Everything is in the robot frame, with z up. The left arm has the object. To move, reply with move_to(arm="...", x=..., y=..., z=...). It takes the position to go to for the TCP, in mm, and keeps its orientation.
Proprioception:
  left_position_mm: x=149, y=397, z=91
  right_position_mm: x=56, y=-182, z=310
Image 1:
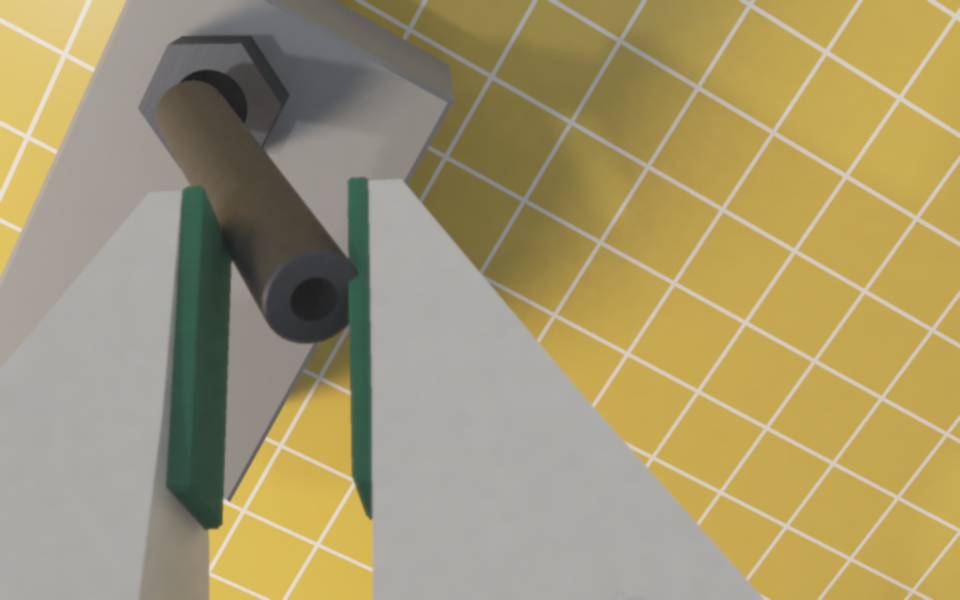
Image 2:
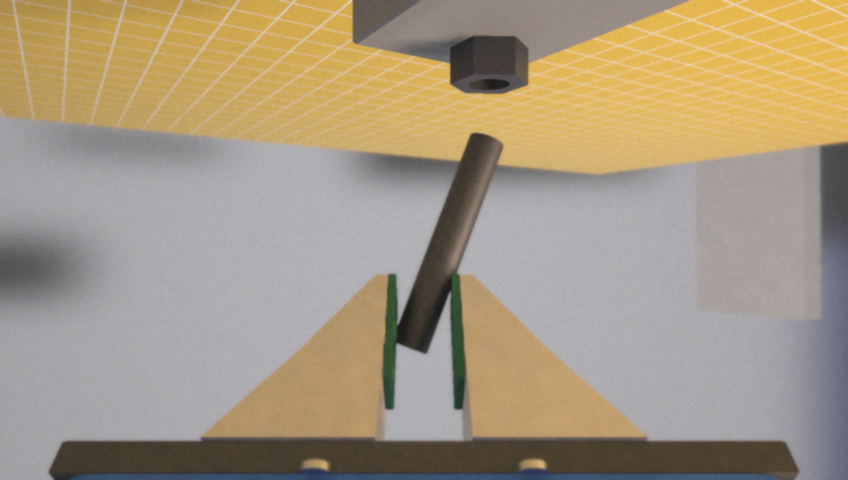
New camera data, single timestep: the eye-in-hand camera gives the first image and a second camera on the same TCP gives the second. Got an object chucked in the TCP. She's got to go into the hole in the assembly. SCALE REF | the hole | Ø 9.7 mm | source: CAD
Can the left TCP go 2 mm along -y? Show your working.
Now at x=149, y=397, z=91
Move by x=0, y=-2, z=0
x: 149 + 0 = 149
y: 397 - 2 = 395
z: 91 + 0 = 91
Answer: move_to(arm="left", x=149, y=395, z=91)
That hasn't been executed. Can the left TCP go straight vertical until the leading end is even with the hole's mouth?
move_to(arm="left", x=149, y=397, z=78)
